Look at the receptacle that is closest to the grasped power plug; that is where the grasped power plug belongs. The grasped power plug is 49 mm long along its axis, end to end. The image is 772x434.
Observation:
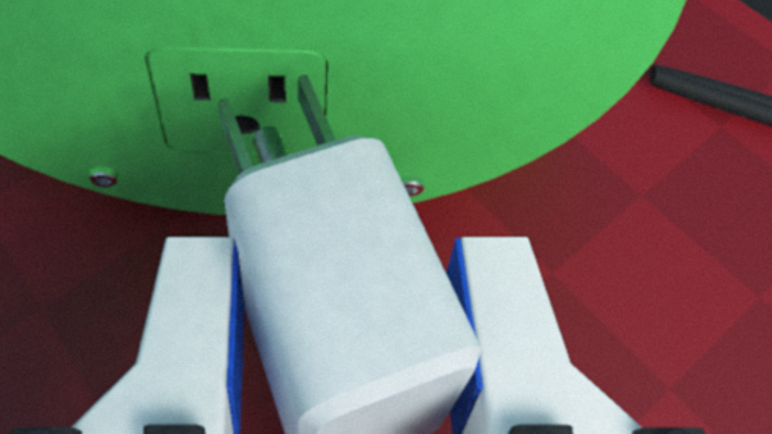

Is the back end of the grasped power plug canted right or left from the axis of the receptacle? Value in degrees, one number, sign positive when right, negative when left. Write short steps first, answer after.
Leading end at [263, 114]
30 mm back along its center line: [331, 288]
If it were straight, that would be at [250, 297]
The difference has a component of 81.1 px right
At about 7.23 px/mm, that's 81.1 / 7.23 = 11.2 mm
Its back end leans asin(11.2 / 30) = 22° that way, so its leading end points left
Answer: 22
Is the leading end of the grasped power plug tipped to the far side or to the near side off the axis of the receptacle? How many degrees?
near side, 1°
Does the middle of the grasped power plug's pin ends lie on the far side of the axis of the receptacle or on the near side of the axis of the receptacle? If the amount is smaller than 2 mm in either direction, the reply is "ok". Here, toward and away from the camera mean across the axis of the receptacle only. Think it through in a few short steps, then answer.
Leading end at [263, 114], receptacle at [240, 105]
Gap along the axis ≈ 5.9 mm
Pushed straight in, it lands at [265, 84]
Its miss has a component of 23.8 px to the near side
Scale that way ≈ 3.44 px/mm
Offset = 23.8 / 3.44 = 6.9 mm
Answer: near side
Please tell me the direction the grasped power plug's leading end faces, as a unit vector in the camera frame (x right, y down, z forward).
[-0.33, -0.75, 0.57]
